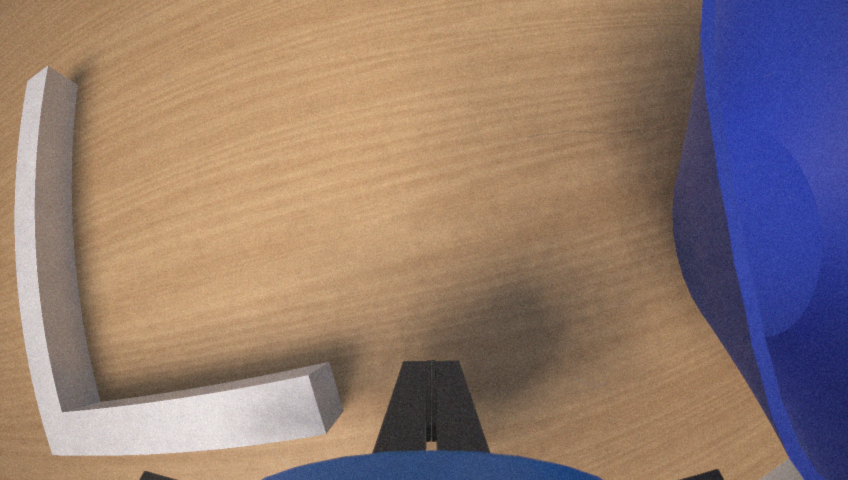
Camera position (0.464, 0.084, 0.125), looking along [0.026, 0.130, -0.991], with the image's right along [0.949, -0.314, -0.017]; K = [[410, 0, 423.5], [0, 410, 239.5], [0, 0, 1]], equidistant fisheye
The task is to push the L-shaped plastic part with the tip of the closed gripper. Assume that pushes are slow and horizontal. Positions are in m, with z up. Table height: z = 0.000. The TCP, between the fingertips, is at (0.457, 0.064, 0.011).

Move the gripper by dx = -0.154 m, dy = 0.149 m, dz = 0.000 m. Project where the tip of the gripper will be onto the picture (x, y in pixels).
(28, 124)

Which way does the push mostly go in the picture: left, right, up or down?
left

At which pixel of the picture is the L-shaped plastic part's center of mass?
(84, 306)

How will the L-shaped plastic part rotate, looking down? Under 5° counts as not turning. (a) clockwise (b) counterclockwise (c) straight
b

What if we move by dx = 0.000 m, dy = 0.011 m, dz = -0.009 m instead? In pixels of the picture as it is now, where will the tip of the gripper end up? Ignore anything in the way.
(419, 329)

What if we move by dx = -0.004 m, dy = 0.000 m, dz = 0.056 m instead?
(405, 442)
